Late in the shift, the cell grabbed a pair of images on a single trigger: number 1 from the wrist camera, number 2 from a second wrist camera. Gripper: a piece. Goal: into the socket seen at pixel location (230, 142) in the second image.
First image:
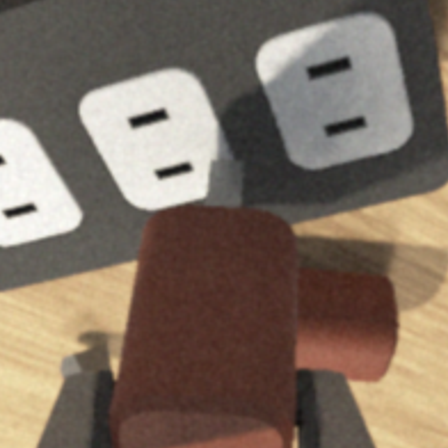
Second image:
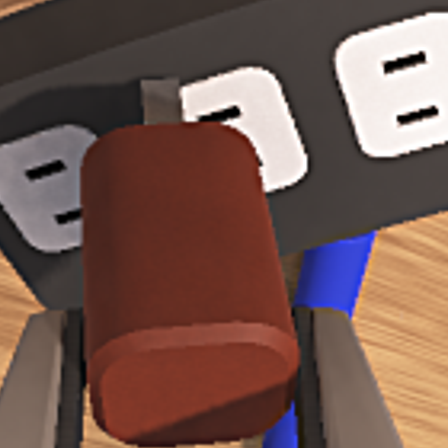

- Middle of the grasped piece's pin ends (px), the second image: [160, 111]
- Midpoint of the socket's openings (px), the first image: [161, 145]
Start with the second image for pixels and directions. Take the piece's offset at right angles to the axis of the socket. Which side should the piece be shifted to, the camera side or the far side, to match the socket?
The far side, 9.5 mm.
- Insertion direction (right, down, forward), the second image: [-0.06, -0.74, 0.67]
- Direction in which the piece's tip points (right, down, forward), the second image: [-0.11, -0.73, 0.68]
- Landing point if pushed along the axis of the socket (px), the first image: [226, 183]
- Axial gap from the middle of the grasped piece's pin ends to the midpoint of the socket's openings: 1.3 mm
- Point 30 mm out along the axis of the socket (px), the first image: [149, 260]
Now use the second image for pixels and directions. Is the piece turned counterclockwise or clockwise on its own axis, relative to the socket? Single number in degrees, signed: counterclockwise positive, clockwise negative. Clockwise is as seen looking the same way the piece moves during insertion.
-19
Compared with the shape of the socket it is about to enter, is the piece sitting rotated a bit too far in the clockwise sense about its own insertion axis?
Yes
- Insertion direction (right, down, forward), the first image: [0.02, -0.76, 0.65]
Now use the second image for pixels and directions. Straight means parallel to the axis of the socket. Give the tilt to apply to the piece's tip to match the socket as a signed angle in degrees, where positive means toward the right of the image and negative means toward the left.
+3°
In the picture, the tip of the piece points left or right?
left
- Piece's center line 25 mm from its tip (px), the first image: [217, 283]
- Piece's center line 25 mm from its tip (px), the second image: [172, 213]
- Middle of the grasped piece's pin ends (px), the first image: [226, 187]
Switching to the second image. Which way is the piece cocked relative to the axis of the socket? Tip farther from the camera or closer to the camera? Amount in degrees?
1° farther
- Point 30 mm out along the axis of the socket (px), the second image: [245, 268]
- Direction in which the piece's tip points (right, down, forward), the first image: [0.07, -0.77, 0.63]
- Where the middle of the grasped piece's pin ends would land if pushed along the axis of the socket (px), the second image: [160, 106]
